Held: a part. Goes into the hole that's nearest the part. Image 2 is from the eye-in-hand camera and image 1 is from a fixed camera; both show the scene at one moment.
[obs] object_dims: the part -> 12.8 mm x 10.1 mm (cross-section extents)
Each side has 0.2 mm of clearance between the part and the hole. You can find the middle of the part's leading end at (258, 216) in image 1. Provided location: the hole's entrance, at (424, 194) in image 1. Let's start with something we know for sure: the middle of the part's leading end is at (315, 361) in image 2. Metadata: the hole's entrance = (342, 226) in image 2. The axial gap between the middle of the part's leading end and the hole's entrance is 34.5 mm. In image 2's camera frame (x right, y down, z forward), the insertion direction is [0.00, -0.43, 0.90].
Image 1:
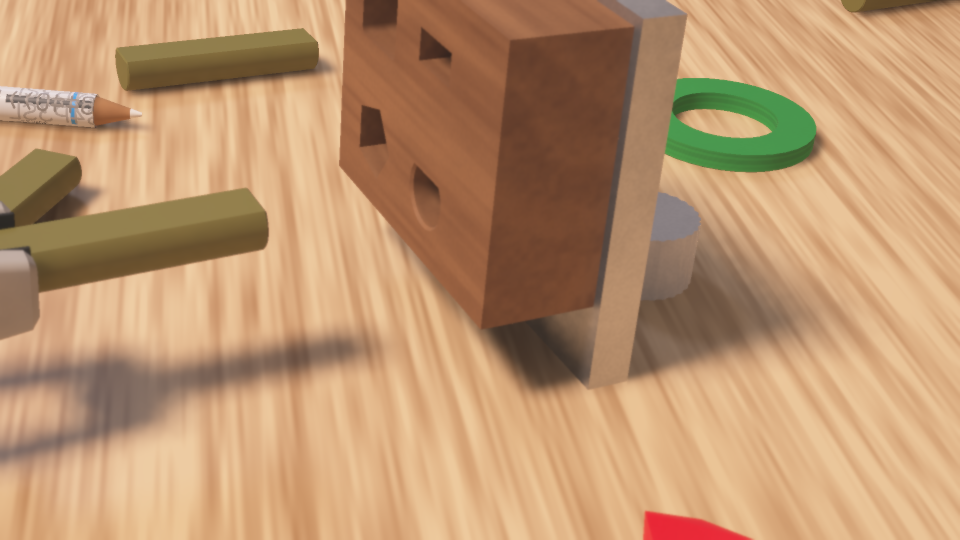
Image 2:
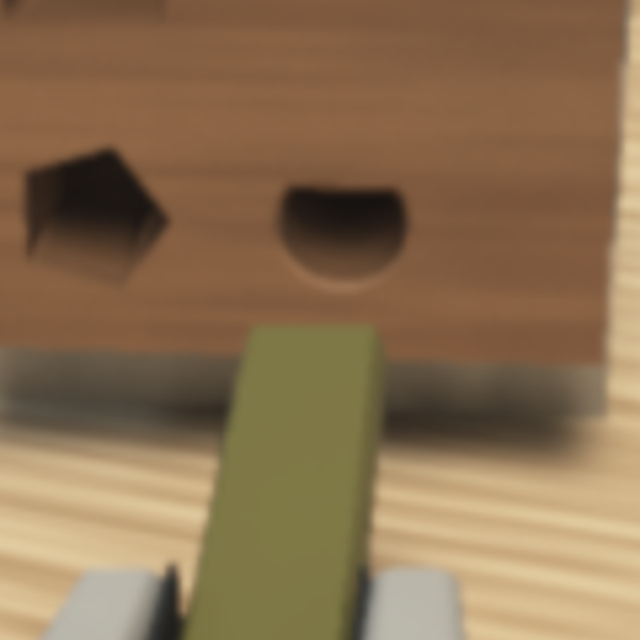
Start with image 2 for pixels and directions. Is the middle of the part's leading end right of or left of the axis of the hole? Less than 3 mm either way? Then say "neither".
neither

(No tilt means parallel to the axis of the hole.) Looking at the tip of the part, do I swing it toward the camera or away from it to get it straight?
Away

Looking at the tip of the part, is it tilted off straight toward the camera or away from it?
Toward

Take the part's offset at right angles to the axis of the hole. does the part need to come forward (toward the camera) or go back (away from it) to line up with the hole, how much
back, 0.9 mm

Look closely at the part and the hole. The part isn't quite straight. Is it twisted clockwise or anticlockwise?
anticlockwise

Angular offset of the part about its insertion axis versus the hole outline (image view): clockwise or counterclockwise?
counterclockwise
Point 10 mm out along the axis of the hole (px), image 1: (378, 202)
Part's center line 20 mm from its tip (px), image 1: (153, 235)
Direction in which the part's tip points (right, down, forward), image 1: [0.89, -0.19, 0.41]
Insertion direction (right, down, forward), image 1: [0.89, -0.16, 0.42]
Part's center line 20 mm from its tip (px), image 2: (297, 473)
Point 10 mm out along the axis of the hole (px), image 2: (336, 263)
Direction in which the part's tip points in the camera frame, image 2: [0.00, -0.46, 0.89]
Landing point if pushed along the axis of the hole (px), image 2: (340, 218)
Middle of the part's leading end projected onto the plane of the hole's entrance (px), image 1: (424, 190)

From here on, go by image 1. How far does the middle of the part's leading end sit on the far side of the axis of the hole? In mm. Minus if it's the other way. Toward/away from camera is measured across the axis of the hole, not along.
-0.3
